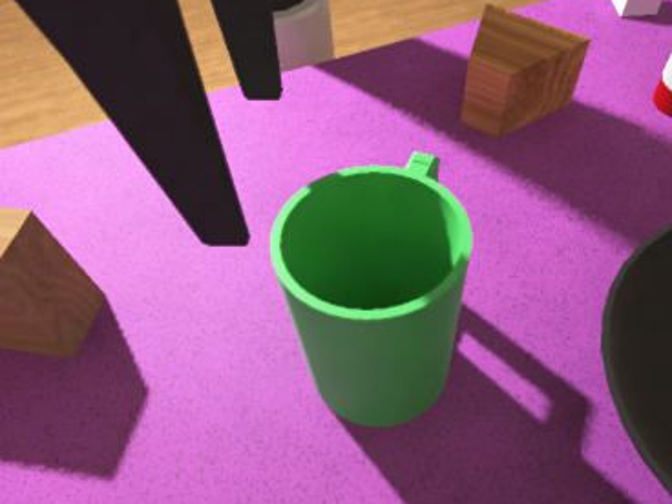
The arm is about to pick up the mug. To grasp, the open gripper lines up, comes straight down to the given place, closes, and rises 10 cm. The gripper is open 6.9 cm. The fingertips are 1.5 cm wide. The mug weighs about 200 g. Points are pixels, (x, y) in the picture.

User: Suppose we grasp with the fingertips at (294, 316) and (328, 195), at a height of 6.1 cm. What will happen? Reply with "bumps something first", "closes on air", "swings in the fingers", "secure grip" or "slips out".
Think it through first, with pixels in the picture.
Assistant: Way in: a finger hits the mug at (284, 264).
Answer: bumps something first
